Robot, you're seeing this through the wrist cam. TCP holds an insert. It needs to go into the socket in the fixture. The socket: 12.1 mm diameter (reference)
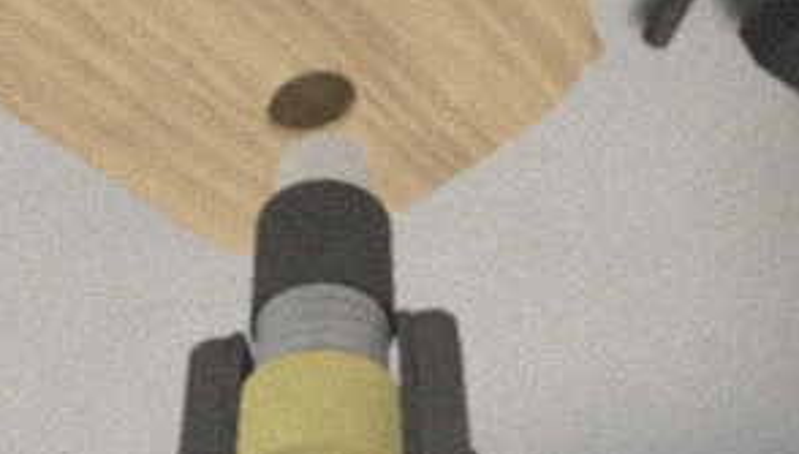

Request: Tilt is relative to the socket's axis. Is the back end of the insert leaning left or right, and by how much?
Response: Left, 10°
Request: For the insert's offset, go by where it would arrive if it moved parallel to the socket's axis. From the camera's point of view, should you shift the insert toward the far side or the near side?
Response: The far side
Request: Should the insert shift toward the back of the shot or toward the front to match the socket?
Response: Toward the back
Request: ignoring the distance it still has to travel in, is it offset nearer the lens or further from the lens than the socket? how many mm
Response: nearer the lens, 2.4 mm
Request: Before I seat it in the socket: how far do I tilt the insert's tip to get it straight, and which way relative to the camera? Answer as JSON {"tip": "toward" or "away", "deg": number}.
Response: {"tip": "toward", "deg": 8}
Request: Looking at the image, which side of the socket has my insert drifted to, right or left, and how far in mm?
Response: Left, 0.6 mm
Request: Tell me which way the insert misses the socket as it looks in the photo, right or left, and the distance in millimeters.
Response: Left, 0.6 millimeters
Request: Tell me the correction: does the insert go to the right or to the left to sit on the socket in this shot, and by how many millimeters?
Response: To the right, 0.6 millimeters
